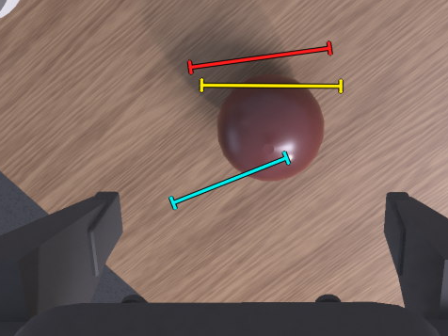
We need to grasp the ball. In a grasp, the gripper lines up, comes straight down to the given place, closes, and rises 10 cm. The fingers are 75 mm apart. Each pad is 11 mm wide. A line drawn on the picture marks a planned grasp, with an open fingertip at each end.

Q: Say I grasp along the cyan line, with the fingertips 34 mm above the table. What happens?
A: A finger hits the ball on the way in.
